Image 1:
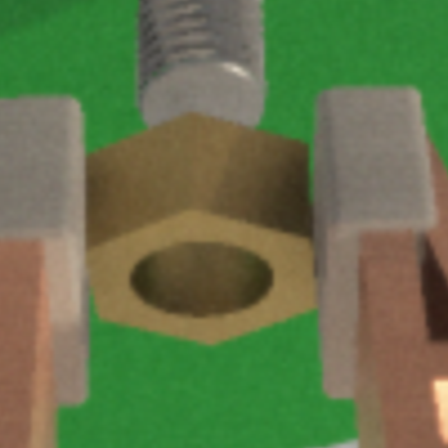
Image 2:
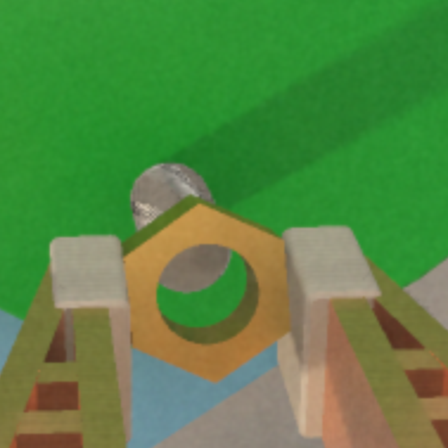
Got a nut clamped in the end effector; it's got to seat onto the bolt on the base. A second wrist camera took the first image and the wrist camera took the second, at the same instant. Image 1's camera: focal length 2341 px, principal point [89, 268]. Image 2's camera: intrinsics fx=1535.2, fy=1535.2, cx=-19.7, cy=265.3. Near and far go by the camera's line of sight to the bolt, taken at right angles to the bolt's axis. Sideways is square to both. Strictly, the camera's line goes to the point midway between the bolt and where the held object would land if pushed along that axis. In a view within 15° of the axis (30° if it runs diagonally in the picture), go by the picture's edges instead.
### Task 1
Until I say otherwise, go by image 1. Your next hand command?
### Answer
Tilt the nut's rear end 7° nearer to the camera, pivoting on its leading end. Move the nut 0.7 mm further from the camera. Then guide it straight on.

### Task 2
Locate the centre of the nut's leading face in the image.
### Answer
[201, 181]

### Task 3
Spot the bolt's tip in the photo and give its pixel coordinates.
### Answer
[202, 107]

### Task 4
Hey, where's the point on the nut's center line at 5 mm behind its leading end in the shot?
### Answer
[201, 239]

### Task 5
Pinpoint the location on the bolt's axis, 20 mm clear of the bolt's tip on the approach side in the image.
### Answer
[207, 314]

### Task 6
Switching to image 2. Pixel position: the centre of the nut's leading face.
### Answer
[197, 279]

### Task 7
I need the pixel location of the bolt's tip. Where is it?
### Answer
[187, 251]

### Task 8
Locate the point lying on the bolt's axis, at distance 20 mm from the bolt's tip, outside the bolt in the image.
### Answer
[208, 309]

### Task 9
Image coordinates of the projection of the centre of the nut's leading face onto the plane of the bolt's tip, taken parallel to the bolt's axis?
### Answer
[189, 257]

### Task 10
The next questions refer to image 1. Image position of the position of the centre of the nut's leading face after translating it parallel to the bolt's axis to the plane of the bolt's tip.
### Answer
[198, 101]

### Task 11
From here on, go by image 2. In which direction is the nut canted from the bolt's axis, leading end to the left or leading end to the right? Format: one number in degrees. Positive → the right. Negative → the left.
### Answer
-3
